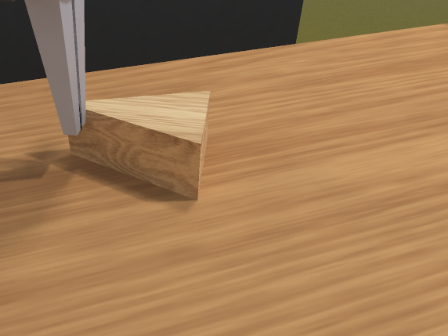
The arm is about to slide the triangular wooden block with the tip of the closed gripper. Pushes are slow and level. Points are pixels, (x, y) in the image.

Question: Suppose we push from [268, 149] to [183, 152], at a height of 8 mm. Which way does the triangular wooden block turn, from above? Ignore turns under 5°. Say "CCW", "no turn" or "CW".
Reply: no turn

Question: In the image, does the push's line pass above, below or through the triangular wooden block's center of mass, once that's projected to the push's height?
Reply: Through it

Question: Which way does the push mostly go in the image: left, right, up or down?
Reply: left
